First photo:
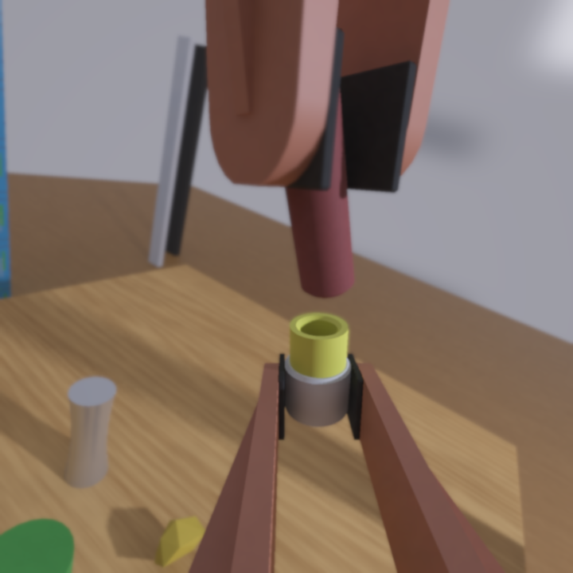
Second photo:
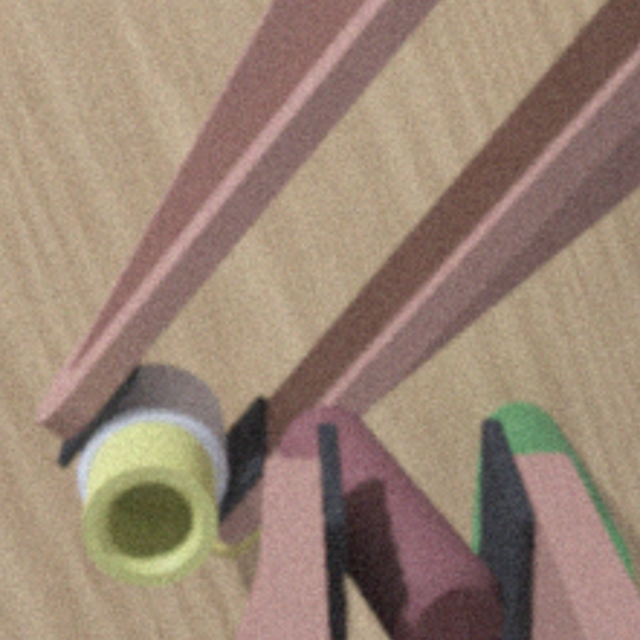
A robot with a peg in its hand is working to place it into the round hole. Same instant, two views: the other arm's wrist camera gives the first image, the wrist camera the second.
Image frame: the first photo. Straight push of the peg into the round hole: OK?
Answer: Not yet. Tilt the peg's tail end 8 degrees right and 10 degrees away from the camera, pivoting on its tip. Move the peg 0.17 cm left and 2.77 cm away from the camera. Then slide it straight in.
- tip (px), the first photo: (327, 287)
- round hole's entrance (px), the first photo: (318, 325)
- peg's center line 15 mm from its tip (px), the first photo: (317, 205)
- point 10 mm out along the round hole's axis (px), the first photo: (319, 291)
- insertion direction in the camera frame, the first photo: [0.00, 0.94, 0.35]
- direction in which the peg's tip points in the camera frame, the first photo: [0.16, 0.86, 0.48]
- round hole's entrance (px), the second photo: (150, 527)
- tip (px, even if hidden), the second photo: (321, 445)
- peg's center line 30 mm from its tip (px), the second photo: (445, 612)
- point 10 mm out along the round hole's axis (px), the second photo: (147, 574)
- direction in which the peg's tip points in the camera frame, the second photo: [-0.29, -0.22, 0.93]
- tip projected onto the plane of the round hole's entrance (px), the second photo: (302, 358)
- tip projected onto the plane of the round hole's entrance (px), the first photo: (323, 388)
